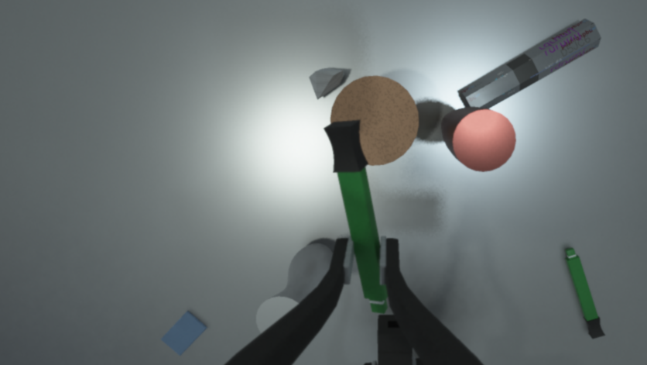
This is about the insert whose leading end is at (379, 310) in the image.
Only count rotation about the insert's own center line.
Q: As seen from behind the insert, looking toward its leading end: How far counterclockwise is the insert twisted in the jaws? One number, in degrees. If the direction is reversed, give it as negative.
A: -20
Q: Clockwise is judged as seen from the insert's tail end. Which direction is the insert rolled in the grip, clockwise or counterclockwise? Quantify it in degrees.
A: 20 degrees clockwise
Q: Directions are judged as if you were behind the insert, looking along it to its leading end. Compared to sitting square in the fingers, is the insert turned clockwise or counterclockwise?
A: clockwise
